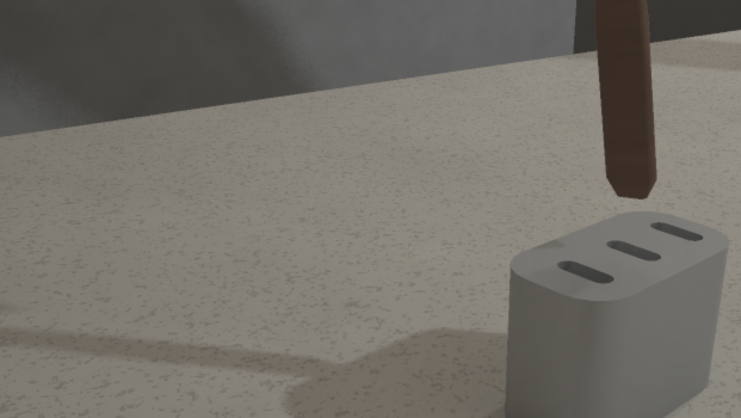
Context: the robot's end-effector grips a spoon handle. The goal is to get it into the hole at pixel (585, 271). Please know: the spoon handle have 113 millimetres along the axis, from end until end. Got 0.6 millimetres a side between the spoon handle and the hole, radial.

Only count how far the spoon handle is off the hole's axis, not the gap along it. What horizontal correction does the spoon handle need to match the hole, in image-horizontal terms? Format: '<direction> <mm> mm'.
left 8.4 mm
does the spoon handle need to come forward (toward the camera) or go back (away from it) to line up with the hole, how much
forward, 15.1 mm
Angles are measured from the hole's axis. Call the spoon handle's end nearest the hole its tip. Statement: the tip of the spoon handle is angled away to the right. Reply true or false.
true
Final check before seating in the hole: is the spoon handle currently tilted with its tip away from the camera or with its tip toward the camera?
It is tilted with its tip 4.5° toward the camera.
